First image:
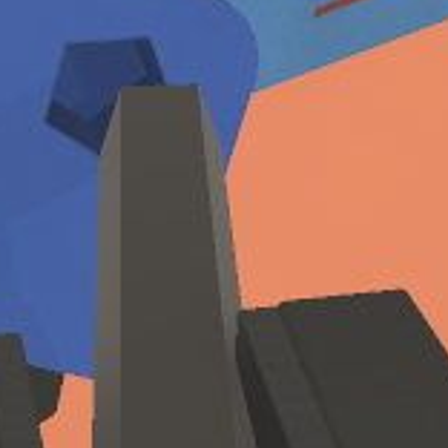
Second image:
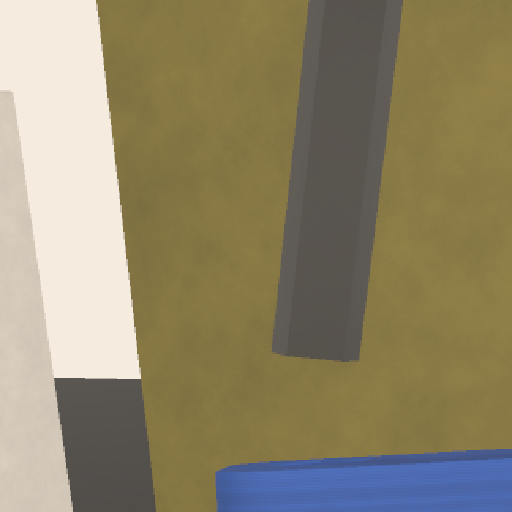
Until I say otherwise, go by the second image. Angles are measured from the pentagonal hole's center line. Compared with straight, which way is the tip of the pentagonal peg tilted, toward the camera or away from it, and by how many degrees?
Away from the camera, 6°

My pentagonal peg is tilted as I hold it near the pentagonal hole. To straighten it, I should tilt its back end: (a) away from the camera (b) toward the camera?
a

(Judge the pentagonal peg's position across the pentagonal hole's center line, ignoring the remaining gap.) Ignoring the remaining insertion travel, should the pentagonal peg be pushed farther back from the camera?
No.

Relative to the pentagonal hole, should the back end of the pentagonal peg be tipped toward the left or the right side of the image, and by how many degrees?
Toward the left side, 9 degrees
